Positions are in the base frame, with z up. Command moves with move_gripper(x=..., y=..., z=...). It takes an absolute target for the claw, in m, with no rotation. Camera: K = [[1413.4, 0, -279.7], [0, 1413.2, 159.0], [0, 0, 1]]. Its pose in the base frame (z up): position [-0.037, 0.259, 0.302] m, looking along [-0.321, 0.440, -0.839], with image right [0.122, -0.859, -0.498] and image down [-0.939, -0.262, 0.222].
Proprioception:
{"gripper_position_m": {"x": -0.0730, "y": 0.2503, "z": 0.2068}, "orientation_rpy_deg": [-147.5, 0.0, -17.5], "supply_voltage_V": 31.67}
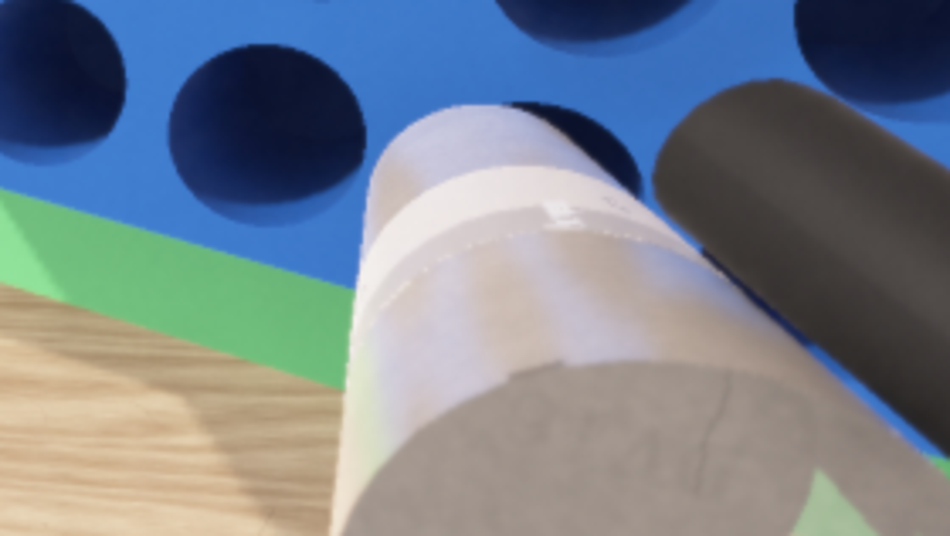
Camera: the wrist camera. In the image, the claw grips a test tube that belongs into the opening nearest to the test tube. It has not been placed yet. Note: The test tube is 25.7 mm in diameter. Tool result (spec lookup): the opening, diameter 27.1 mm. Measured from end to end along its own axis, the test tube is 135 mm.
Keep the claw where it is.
move_gripper(x=-0.0730, y=0.2503, z=0.2068)

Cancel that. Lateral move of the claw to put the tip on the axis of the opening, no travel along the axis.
move_gripper(x=-0.0744, y=0.2448, z=0.2068)
